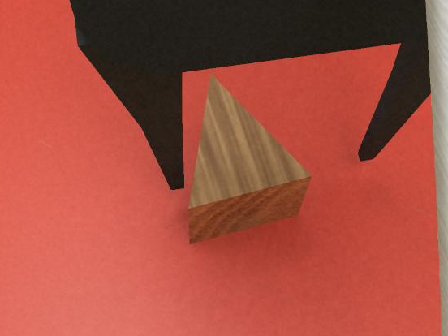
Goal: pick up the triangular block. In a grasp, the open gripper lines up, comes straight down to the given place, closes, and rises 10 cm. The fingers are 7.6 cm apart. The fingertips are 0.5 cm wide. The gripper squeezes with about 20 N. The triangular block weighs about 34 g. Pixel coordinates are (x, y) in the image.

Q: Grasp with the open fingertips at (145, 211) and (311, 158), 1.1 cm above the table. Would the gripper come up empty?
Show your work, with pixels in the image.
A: Way in: clear.
The fingers overlap it by 3.1 cm from their tips.
Width at the pads: 3.6 cm
Once gripped, the pads press on it about 25° from head-on.
Weight: about 34 g
Center of mass: (234, 172), 0.1 cm horizontally from the middle of where it's gripped
The pads can hold that.
Answer: No
